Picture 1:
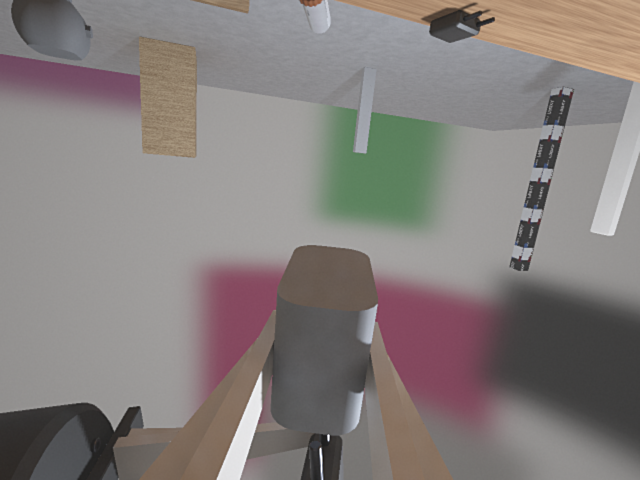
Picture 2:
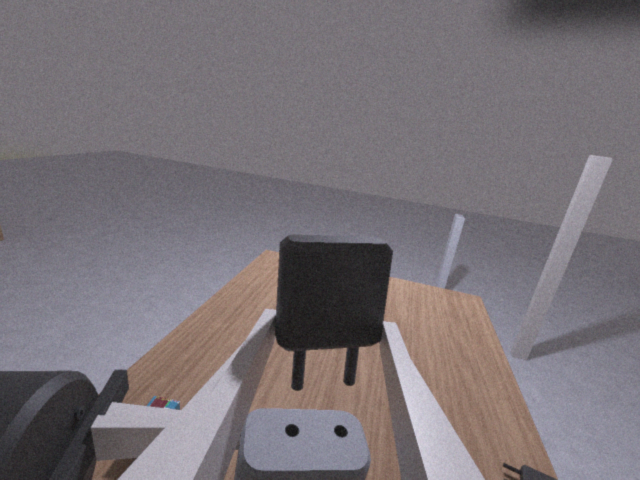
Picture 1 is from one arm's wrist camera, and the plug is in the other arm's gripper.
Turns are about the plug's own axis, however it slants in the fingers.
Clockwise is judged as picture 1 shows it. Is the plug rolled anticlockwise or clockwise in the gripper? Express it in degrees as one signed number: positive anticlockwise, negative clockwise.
-18

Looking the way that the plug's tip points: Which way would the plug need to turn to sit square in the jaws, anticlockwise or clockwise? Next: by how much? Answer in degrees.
Clockwise, 18 degrees

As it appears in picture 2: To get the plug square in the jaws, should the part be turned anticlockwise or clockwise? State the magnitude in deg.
Clockwise, 18 degrees
